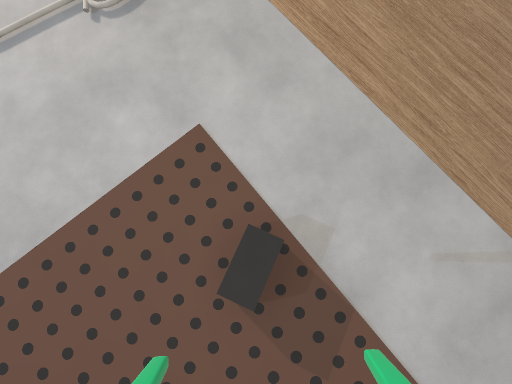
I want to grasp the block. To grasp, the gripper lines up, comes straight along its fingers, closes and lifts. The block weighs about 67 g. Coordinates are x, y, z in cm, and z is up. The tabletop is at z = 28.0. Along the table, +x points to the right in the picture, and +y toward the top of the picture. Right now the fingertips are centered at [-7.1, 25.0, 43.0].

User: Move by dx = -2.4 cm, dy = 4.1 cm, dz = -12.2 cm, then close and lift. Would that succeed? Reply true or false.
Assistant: true

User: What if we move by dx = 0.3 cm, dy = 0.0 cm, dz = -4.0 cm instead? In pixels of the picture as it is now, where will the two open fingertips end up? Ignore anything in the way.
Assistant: [196, 337] and [346, 332]

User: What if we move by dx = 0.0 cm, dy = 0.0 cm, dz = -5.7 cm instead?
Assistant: [196, 330] and [333, 325]

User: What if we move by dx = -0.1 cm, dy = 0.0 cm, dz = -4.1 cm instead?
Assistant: [188, 337] and [338, 332]

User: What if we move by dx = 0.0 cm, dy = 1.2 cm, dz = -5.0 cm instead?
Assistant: [194, 311] and [335, 307]
